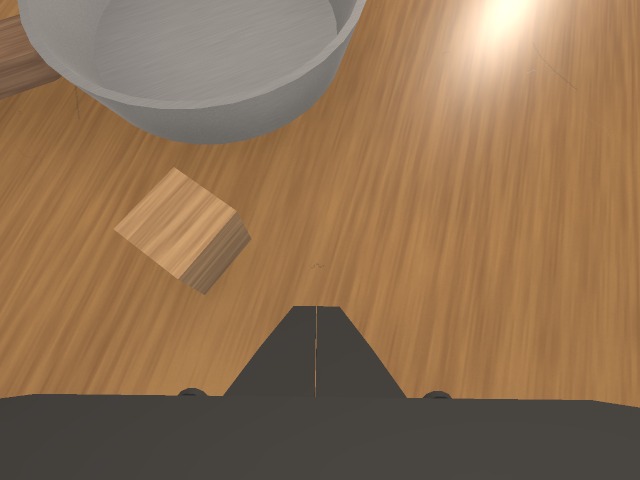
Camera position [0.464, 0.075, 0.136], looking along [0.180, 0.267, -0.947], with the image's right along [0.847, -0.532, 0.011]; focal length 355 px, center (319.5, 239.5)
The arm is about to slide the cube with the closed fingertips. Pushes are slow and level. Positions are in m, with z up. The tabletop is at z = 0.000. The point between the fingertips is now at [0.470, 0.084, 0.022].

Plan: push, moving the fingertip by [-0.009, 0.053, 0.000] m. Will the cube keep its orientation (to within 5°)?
No

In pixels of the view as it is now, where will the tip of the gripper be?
[213, 207]
